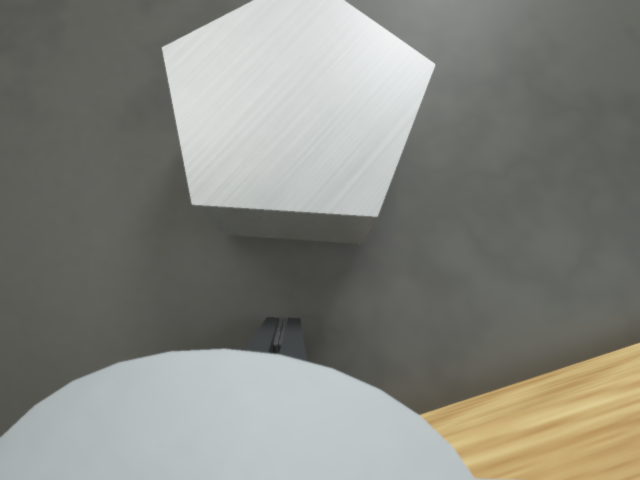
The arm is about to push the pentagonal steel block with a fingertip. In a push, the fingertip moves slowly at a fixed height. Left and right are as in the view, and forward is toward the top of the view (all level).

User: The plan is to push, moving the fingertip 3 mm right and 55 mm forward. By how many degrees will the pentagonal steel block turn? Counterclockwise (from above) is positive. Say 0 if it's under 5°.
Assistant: 0

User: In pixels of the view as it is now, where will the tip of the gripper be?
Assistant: (296, 160)

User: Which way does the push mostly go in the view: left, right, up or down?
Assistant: up

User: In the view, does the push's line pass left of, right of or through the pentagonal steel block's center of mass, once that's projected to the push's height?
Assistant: Through it
